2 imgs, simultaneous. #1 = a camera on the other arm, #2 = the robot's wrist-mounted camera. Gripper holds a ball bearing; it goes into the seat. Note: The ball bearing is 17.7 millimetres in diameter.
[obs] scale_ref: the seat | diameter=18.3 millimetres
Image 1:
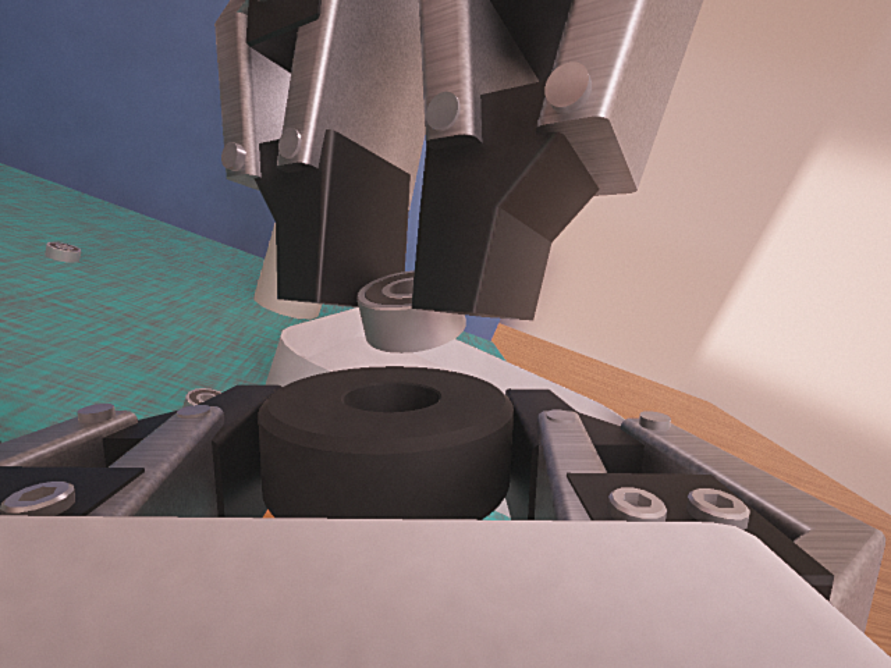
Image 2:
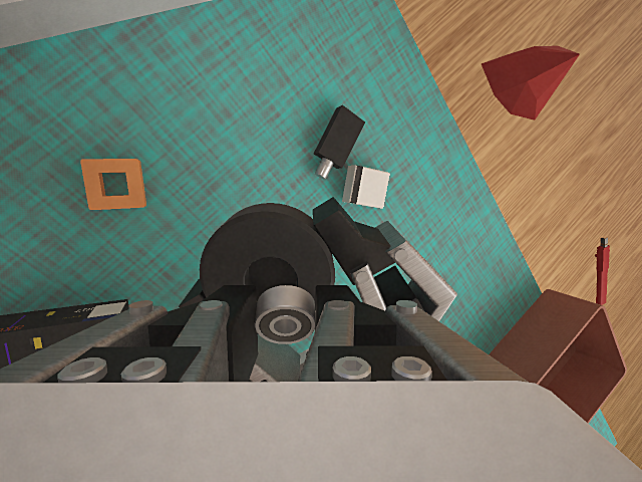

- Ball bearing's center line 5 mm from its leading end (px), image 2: [285, 318]
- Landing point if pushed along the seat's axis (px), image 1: [414, 403]
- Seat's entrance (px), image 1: [392, 395]
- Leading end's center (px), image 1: [415, 327]
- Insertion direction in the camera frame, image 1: [-0.02, 0.99, 0.16]
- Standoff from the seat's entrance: 13.8 mm
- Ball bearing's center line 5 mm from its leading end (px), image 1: [411, 301]
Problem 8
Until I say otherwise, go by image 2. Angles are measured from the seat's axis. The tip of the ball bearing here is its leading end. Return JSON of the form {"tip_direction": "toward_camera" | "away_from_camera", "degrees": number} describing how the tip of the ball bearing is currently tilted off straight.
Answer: {"tip_direction": "toward_camera", "degrees": 18}
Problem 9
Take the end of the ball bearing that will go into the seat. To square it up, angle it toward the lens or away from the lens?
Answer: Away from the lens
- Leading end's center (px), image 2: [286, 305]
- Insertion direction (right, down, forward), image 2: [-0.03, -0.31, 0.95]
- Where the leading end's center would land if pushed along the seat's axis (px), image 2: [289, 285]
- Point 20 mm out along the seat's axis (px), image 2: [262, 312]
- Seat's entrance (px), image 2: [270, 282]
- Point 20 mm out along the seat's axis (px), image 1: [392, 290]
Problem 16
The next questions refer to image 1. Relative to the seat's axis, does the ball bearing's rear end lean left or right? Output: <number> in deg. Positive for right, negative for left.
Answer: -10
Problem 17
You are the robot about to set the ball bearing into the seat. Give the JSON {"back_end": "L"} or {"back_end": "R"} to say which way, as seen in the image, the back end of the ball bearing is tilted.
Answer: {"back_end": "L"}
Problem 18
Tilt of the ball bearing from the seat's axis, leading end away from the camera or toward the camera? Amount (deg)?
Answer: 17 degrees away
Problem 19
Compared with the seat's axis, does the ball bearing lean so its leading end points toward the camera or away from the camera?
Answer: Away
